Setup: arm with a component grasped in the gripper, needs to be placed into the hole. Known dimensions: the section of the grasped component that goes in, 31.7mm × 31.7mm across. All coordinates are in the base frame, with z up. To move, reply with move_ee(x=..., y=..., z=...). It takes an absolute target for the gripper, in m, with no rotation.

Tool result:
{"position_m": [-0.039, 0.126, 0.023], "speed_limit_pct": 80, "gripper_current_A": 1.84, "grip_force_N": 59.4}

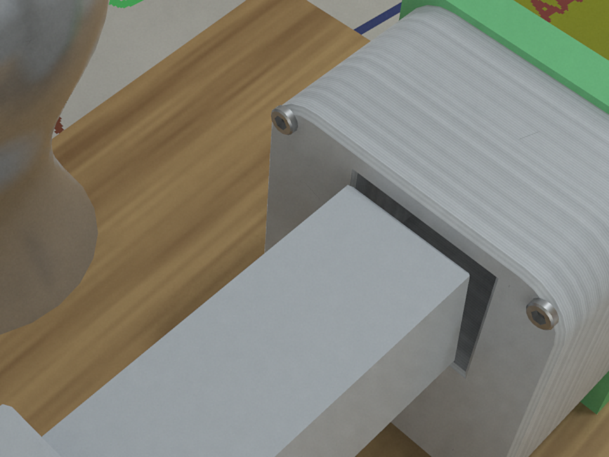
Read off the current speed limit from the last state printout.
80%
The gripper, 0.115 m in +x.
move_ee(x=0.076, y=0.126, z=0.023)
